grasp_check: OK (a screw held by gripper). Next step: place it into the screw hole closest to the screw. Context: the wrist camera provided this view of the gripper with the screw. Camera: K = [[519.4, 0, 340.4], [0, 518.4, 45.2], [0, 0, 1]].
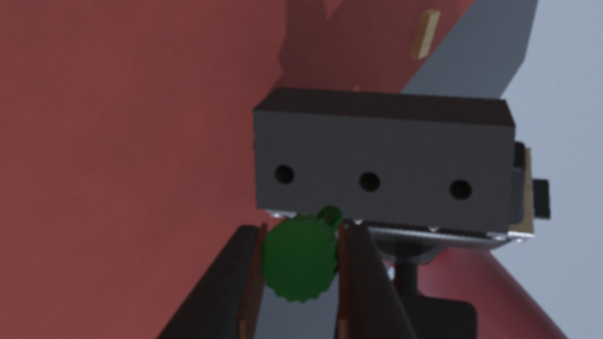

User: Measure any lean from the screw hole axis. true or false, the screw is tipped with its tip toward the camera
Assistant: false
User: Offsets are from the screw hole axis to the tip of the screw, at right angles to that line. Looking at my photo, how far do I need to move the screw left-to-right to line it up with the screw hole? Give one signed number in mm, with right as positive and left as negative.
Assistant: +6.5 mm
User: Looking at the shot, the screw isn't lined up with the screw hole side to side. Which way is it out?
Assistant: Left
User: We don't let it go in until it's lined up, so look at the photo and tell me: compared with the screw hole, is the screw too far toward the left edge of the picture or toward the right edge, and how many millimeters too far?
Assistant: Toward the left edge, 6.5 mm
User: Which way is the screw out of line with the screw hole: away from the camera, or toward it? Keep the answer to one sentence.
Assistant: It is out of line toward the camera.
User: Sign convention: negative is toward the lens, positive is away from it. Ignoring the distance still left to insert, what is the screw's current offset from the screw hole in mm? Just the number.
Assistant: -3.2
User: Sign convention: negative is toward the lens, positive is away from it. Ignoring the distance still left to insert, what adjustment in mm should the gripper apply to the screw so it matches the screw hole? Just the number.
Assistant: 3.2
